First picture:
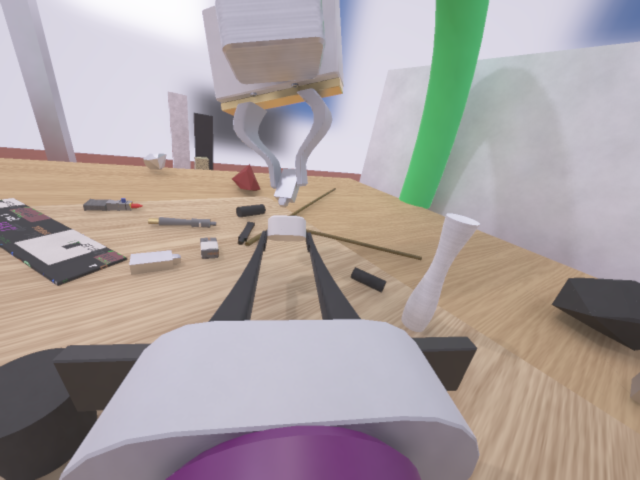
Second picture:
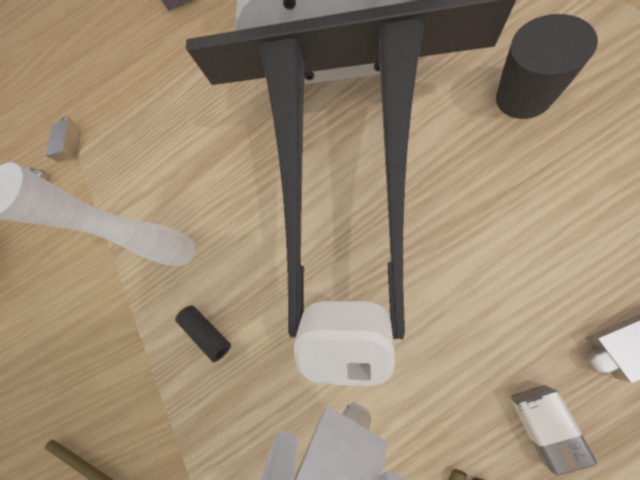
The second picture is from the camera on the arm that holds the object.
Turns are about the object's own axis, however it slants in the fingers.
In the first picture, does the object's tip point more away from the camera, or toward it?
Toward

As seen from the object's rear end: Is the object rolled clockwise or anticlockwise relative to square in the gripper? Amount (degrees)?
0 degrees

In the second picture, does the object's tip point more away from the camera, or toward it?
Away
